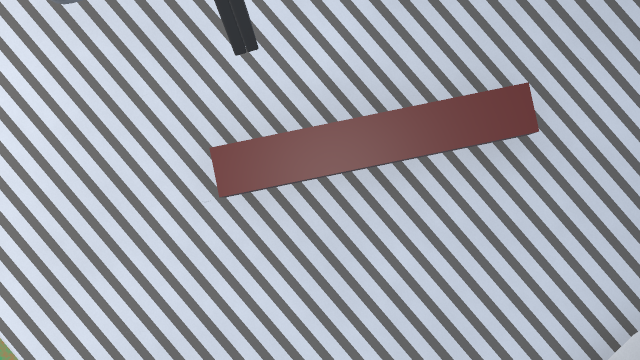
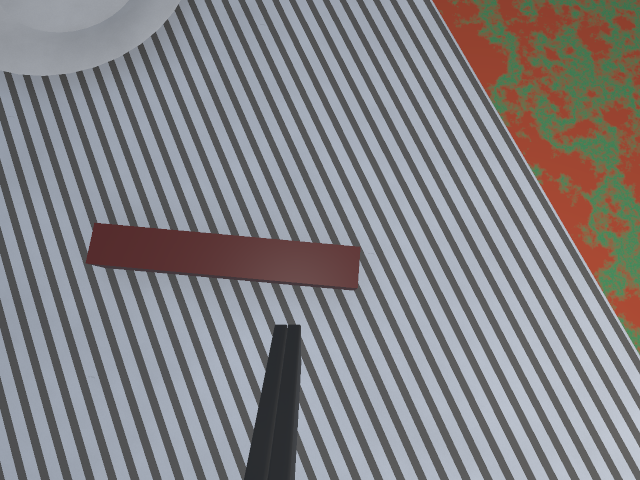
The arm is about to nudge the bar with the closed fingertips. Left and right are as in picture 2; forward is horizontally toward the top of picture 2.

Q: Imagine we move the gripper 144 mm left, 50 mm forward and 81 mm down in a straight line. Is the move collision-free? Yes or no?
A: Yes
